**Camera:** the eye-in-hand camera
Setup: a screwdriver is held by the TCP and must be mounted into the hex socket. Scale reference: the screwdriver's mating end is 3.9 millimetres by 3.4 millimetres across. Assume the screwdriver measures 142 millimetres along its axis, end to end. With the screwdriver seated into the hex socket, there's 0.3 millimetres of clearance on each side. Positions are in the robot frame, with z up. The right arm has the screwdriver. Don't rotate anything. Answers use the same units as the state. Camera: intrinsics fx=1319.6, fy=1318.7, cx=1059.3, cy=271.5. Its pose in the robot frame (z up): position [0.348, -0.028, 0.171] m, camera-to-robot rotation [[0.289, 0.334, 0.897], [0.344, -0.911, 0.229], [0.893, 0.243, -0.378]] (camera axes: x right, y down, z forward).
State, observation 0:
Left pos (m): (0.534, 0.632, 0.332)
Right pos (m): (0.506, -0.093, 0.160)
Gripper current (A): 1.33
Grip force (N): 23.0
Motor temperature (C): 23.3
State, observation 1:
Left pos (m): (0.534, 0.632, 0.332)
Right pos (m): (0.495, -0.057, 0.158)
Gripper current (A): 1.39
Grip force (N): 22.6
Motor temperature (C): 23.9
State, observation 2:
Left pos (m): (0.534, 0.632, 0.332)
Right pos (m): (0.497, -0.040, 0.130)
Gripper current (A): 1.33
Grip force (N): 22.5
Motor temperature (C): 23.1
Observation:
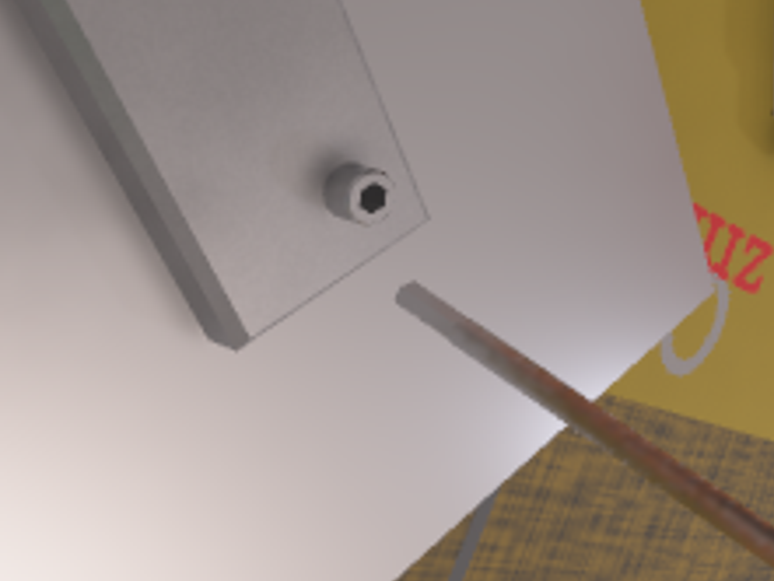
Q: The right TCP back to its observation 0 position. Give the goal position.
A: (0.506, -0.093, 0.160)

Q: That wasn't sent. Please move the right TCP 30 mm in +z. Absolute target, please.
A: (0.497, -0.040, 0.160)
